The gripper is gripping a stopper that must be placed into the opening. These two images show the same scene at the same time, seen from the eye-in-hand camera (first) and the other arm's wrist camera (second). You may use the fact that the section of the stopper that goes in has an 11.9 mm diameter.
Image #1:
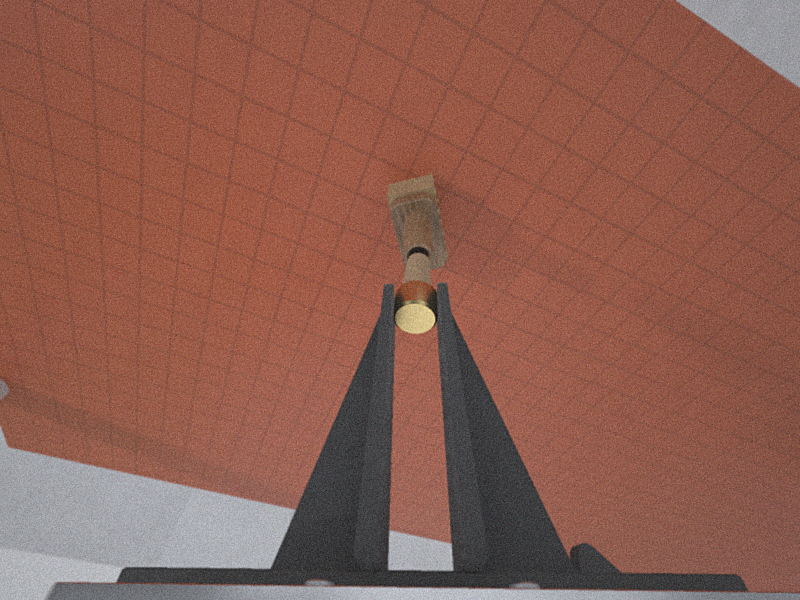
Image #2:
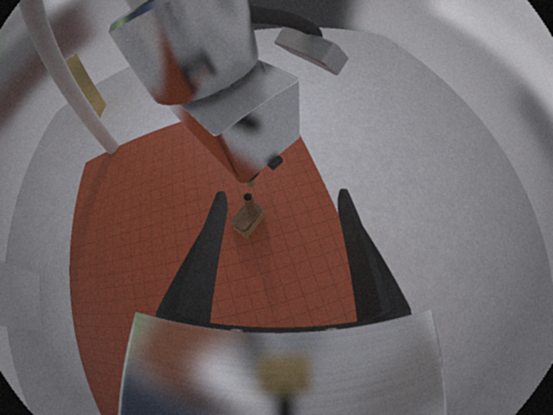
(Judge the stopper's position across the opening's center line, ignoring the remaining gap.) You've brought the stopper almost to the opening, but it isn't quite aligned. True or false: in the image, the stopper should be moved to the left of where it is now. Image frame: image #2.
True

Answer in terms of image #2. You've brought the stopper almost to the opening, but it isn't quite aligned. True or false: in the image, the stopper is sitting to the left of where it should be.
False

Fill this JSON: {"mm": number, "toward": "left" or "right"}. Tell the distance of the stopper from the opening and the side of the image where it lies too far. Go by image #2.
{"mm": 9, "toward": "right"}

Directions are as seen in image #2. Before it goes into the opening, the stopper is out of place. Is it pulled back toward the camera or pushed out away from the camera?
Pushed out
